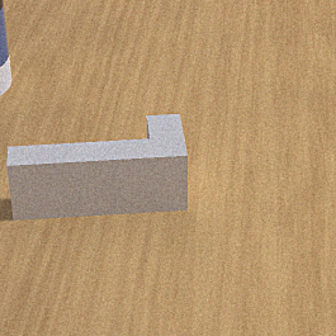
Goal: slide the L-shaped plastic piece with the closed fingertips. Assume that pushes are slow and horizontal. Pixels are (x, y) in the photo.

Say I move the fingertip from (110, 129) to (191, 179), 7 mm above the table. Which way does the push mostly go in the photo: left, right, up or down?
right

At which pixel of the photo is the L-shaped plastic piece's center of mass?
(112, 173)

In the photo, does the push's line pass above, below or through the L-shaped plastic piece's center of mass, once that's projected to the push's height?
Above it

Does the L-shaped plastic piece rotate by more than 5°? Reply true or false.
true
